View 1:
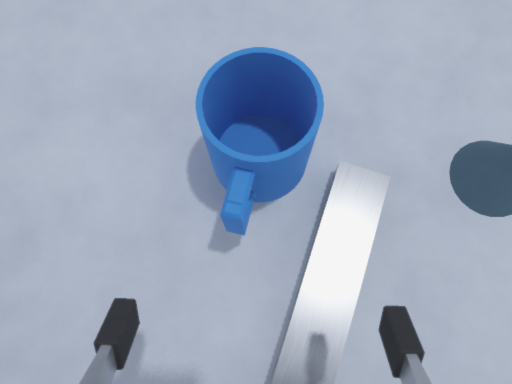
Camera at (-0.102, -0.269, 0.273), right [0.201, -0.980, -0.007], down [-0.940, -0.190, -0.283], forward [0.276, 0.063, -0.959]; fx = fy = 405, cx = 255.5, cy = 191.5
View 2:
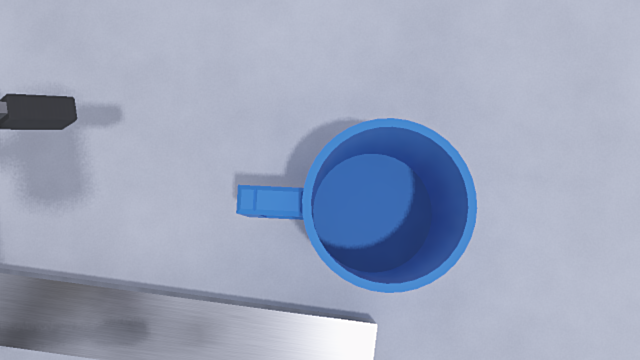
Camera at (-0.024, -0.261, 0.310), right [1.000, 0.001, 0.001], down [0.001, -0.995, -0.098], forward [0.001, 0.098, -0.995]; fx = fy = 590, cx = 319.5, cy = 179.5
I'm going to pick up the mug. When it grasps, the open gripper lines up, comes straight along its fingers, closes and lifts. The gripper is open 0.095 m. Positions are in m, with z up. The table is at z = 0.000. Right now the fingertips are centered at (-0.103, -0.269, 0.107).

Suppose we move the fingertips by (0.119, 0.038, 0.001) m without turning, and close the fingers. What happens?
The fingers miss it, and close on air.
